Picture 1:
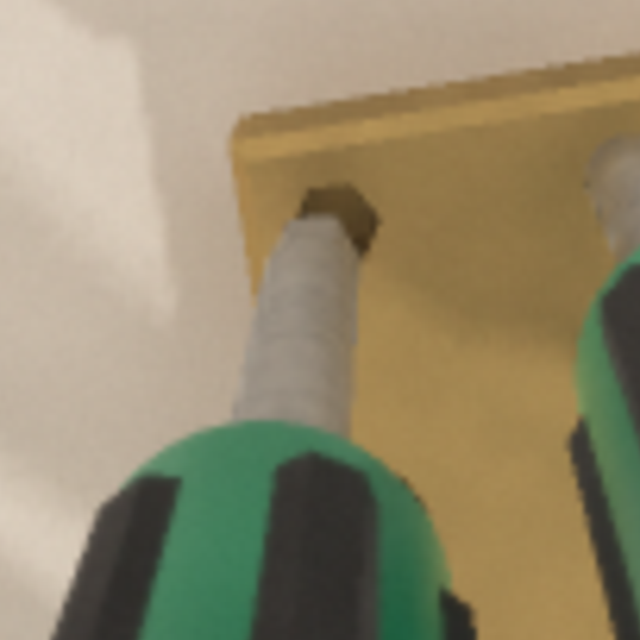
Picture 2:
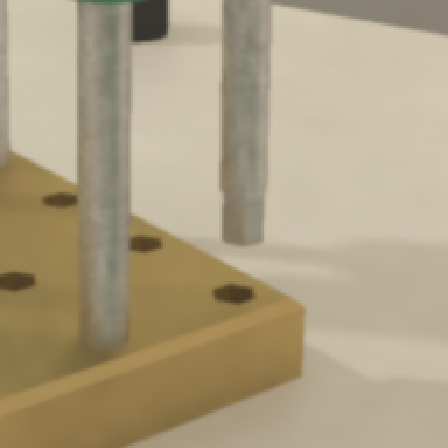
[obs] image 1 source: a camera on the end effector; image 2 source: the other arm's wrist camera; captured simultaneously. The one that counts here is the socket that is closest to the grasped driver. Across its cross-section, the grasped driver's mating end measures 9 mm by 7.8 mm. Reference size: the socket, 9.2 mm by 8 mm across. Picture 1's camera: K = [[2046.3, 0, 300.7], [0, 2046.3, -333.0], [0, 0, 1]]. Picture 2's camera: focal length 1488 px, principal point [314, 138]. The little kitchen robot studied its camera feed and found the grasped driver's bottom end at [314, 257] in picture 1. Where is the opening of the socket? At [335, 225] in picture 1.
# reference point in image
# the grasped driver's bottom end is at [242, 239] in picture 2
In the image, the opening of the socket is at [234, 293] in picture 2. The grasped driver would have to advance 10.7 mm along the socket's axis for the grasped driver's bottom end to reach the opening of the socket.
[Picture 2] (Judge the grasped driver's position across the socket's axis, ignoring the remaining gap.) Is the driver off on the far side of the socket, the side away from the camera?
Yes
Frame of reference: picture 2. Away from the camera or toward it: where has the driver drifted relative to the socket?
Away from it
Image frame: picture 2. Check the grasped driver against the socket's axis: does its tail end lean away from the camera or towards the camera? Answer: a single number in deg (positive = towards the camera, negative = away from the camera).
-1
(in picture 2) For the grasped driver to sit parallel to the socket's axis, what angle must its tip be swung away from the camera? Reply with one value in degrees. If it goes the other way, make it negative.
+1
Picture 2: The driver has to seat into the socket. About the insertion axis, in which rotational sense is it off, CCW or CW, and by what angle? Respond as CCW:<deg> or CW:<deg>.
CW:9
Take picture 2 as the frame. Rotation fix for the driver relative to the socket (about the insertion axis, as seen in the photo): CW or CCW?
CCW
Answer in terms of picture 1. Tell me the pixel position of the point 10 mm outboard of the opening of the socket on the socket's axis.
[332, 249]
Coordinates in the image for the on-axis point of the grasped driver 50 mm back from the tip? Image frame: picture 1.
[288, 447]
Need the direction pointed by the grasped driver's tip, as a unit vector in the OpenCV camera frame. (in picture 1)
[0.04, 0.02, 1.00]
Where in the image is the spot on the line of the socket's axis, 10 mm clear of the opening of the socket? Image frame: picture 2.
[235, 245]
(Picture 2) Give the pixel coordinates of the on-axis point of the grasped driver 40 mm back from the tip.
[246, 31]
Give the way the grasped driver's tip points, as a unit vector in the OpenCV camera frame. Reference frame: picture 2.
[-0.03, 0.95, 0.31]
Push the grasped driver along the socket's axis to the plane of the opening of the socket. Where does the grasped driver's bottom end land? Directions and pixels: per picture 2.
[240, 291]
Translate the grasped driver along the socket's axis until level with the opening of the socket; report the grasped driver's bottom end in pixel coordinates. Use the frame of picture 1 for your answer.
[318, 230]
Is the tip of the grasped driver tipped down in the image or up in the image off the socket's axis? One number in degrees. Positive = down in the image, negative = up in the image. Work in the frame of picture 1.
-1
